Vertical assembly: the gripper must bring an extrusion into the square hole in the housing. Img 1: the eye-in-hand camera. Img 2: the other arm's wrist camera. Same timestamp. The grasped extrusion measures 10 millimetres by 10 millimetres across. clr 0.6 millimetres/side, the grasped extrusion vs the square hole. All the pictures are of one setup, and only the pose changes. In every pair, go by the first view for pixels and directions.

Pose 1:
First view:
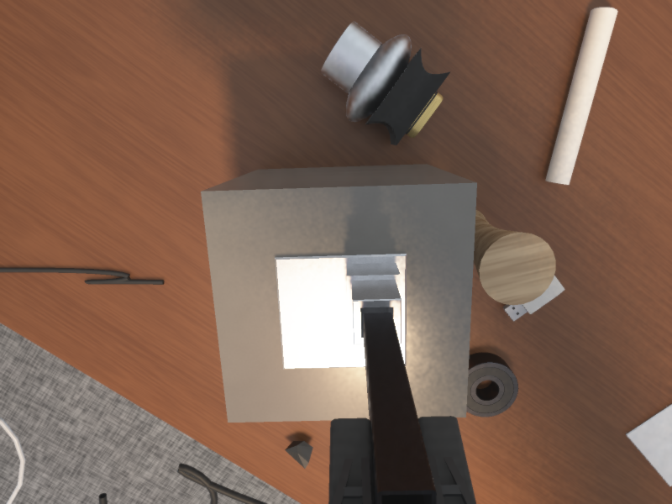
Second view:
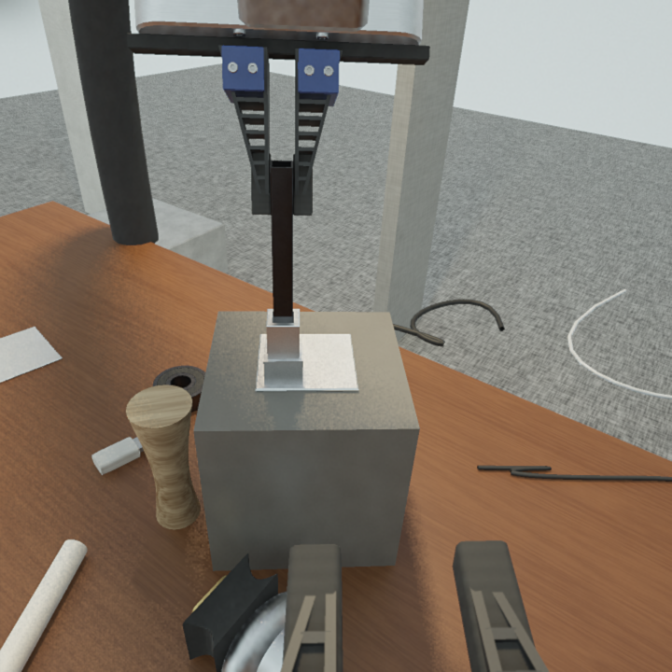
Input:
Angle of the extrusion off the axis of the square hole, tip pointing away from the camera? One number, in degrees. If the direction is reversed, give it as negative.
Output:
0

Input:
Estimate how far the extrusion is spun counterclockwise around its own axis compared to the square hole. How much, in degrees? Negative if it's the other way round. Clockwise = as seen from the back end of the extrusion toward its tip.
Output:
0

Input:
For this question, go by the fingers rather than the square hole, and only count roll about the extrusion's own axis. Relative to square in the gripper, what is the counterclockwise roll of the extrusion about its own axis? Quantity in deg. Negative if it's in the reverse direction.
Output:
0

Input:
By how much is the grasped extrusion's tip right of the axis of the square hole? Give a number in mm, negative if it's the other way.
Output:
0.0
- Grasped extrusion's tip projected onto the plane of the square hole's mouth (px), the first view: [377, 322]
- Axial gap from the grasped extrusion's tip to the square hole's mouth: 3.3 mm

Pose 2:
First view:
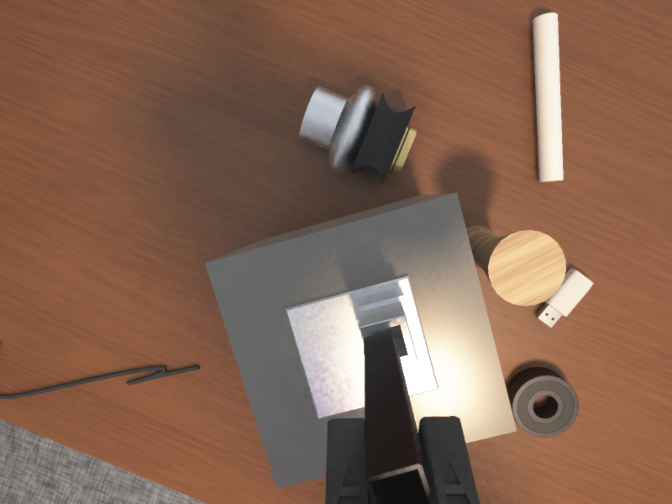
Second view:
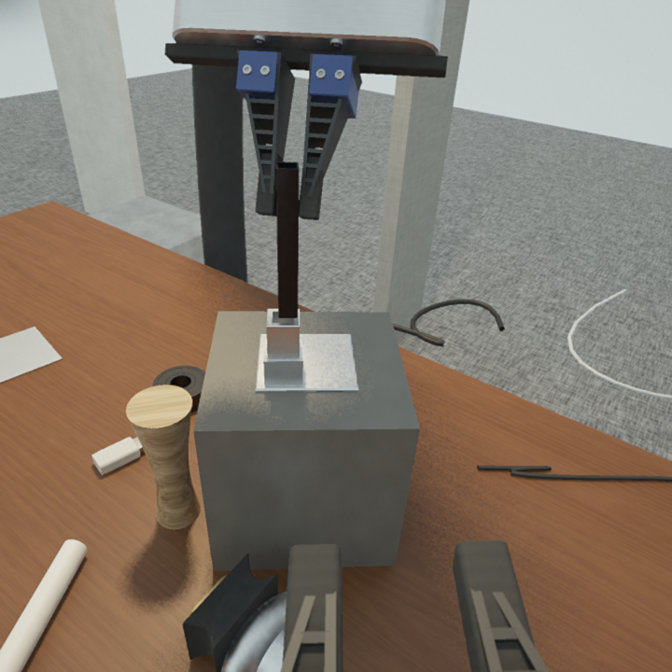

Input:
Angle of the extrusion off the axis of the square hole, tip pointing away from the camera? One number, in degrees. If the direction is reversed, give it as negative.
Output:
0

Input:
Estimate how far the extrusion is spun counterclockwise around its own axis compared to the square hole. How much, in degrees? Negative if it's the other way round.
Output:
3

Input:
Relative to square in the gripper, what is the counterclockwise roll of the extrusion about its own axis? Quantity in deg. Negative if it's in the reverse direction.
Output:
17

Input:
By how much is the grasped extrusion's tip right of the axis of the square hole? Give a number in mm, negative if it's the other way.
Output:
-2.5
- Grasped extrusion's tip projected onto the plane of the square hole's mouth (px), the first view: [381, 344]
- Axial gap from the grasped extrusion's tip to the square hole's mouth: 2.9 mm

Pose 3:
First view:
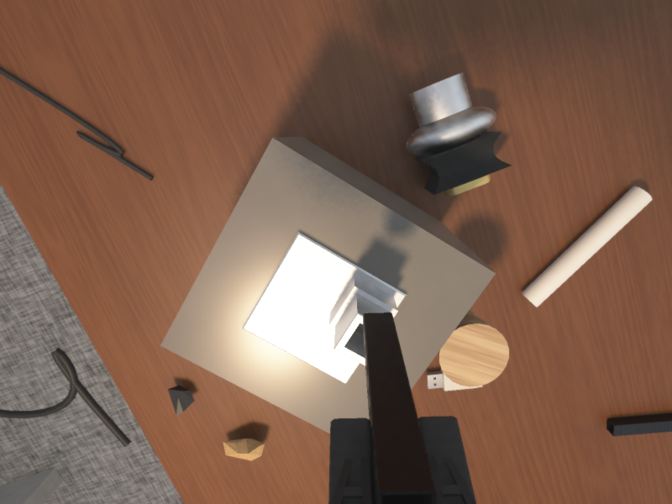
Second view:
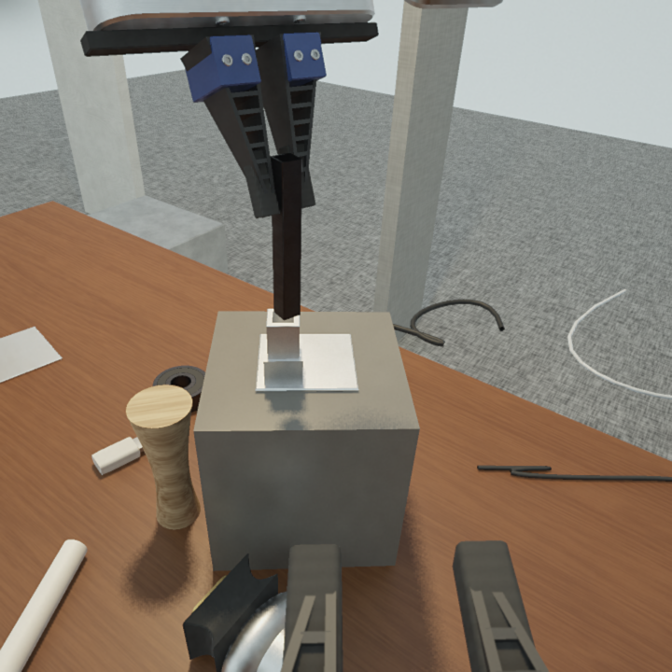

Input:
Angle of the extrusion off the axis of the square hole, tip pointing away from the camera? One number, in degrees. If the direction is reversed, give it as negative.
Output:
0

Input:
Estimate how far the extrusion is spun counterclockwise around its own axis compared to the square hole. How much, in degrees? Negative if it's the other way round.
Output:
33

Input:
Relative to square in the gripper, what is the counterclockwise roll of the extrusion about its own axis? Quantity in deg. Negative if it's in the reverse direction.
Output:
0

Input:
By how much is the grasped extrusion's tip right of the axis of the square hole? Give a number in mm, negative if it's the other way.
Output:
5.1
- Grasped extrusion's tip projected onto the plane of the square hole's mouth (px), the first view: [376, 315]
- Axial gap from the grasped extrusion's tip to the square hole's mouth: 9.5 mm
